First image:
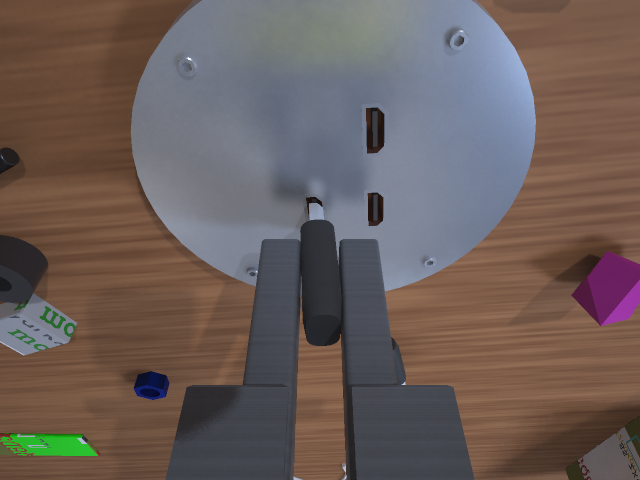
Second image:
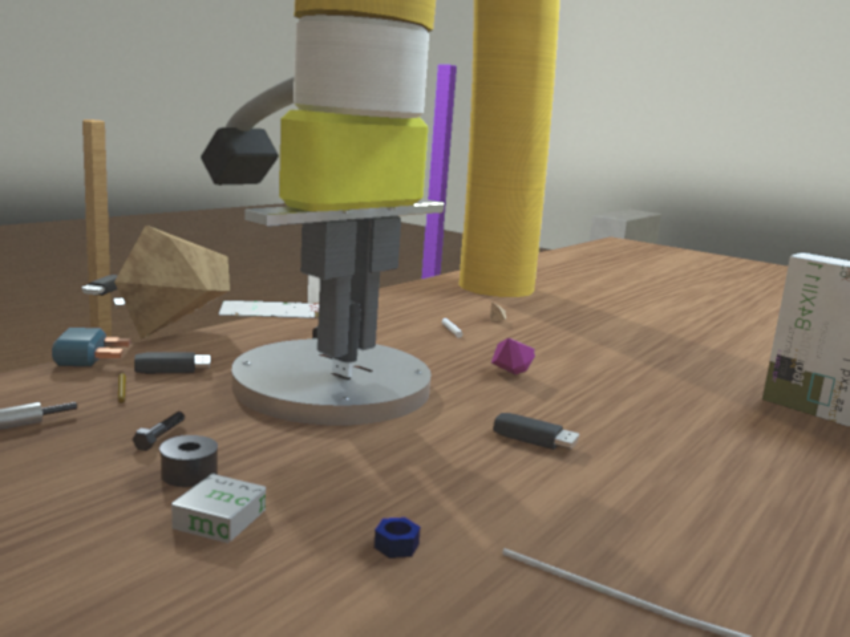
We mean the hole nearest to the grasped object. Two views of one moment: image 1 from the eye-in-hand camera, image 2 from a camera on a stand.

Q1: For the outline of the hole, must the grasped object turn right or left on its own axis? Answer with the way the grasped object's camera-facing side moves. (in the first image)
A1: Left
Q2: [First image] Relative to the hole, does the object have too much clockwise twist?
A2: Yes.
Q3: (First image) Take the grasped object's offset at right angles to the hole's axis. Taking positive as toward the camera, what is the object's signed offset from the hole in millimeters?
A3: -0.9 mm
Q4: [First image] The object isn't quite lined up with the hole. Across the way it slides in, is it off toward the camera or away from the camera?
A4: away
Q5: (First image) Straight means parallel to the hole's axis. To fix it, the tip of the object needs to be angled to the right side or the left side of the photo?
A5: It needs to be angled to the right side.
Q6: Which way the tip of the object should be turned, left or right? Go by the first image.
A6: It should be turned to the right.
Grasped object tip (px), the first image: x=316, y=219
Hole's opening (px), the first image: x=315, y=213
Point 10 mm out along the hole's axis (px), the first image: x=315, y=235
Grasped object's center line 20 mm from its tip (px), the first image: x=318, y=263
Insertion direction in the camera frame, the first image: [0.00, -0.71, 0.70]
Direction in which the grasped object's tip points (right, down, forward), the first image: [-0.05, -0.69, 0.72]
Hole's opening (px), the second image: x=341, y=376
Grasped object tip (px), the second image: x=342, y=374
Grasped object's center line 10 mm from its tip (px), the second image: x=344, y=357
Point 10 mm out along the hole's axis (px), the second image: x=342, y=359
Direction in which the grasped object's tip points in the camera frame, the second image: [-0.09, 0.97, 0.22]
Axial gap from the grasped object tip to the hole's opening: 0.0016 m
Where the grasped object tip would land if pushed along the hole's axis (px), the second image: x=342, y=376
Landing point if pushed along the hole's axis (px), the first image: x=316, y=216
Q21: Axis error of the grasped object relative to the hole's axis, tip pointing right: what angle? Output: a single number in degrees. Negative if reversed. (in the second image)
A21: -1
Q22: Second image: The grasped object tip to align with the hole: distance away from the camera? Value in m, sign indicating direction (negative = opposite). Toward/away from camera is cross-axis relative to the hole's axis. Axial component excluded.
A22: 0.0006
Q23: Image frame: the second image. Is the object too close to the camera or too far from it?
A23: Too close
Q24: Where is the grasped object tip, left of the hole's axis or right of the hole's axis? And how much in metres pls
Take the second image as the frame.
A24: 0.0007 m right
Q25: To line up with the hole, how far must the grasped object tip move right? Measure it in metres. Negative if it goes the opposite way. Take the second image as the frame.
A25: -0.0007
